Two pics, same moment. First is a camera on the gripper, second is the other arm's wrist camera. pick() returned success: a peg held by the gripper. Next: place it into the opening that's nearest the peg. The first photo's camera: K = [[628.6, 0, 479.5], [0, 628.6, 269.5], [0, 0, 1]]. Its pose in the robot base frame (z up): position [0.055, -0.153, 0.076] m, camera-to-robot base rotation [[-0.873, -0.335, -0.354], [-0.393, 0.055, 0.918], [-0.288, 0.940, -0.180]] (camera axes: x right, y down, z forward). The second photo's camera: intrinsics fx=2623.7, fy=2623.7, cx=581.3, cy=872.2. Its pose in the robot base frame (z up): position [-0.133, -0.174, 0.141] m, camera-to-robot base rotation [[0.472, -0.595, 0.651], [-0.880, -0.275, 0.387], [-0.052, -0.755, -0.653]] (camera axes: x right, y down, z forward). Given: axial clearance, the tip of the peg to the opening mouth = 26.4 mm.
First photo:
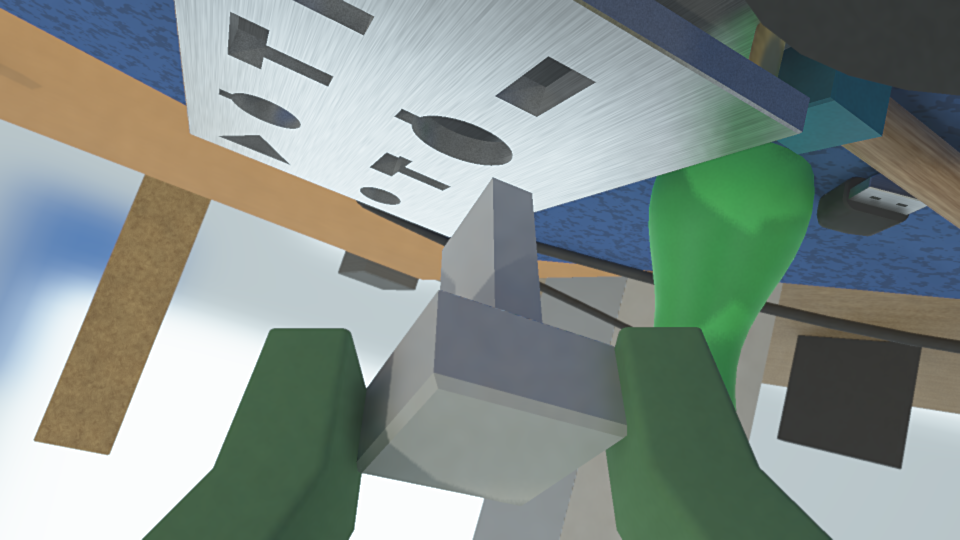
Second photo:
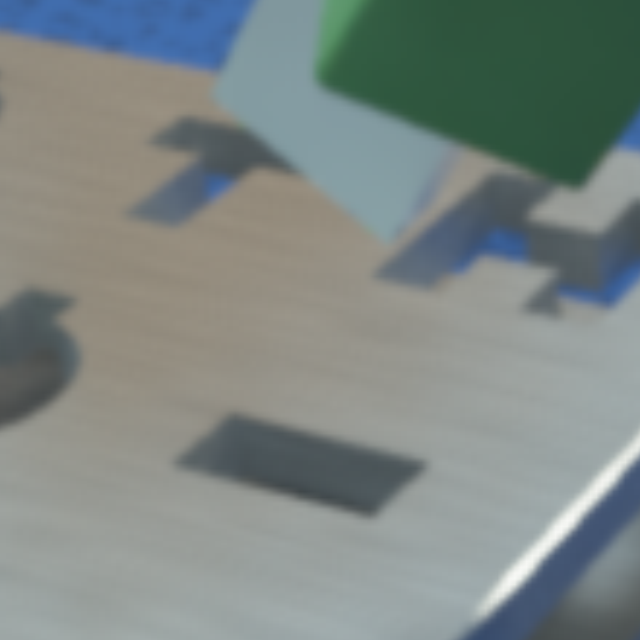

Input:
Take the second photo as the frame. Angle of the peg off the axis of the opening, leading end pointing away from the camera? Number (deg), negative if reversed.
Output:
+23
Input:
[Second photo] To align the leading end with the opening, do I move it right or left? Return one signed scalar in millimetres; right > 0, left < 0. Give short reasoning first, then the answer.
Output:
Leading end at (320, 154), opening at (300, 463)
Gap along the axis ≈ 26.4 mm
Pushed straight in, it lands at (356, 448)
Its miss has a component of 58.3 px right
Scale that way ≈ 12.0 px/mm
Offset = 58.3 / 12.0 = 4.9 mm
Answer: -4.9
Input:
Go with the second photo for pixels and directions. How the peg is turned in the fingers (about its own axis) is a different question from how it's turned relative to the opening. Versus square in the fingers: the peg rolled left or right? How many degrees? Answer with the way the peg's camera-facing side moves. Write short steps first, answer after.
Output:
Across its leading end, its midline runs from (231, 79) to (408, 228)
Square in the fingers, that would run from (212, 111) to (424, 195)
So it's rolled about 28° left
Answer: left, 28 degrees
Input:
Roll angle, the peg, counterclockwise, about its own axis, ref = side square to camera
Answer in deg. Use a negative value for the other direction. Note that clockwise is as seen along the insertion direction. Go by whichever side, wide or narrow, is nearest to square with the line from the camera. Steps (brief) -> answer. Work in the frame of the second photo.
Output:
Across its leading end, its midline runs from (231, 79) to (408, 228)
Square to the camera, that would run from (219, 93) to (418, 214)
So it's rolled about 13° clockwise
Answer: -13
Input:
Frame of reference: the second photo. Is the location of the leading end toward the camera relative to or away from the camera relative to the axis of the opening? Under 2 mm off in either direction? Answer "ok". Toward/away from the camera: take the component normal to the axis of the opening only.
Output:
ok
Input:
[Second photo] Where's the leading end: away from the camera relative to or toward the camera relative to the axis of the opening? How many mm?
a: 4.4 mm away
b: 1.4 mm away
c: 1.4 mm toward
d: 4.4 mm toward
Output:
b
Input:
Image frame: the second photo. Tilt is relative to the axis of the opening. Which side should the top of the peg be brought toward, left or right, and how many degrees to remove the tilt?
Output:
Left, 26°
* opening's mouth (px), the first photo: (542, 89)
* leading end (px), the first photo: (485, 221)
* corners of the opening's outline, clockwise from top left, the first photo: (494, 96), (548, 56), (596, 82), (536, 117)
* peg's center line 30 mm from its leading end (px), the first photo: (485, 387)
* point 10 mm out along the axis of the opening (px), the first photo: (526, 142)
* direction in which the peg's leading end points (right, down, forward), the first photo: [0.00, -0.75, 0.66]
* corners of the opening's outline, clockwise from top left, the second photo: (170, 465), (231, 412), (431, 462), (373, 518)
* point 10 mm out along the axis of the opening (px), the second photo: (285, 357)
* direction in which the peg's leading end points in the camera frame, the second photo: [-0.45, 0.46, 0.77]
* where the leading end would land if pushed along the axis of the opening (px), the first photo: (530, 73)
